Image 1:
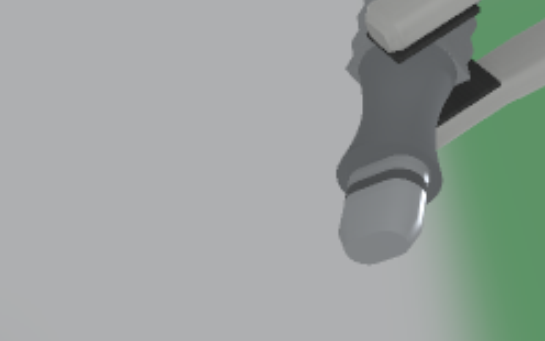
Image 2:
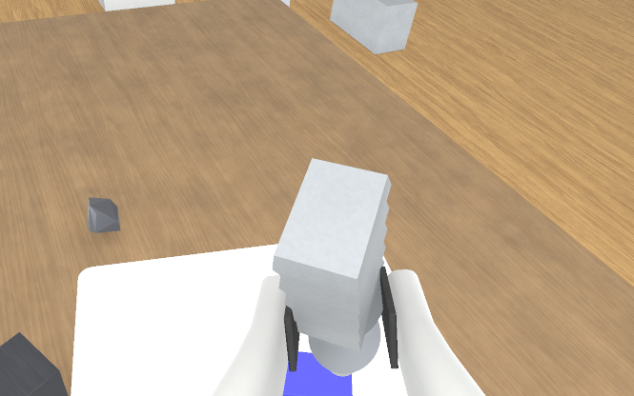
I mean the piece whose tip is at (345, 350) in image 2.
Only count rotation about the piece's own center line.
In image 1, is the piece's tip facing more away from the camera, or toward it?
toward
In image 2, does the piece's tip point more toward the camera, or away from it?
away
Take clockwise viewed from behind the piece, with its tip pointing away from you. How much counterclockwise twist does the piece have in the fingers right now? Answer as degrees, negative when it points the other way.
-20
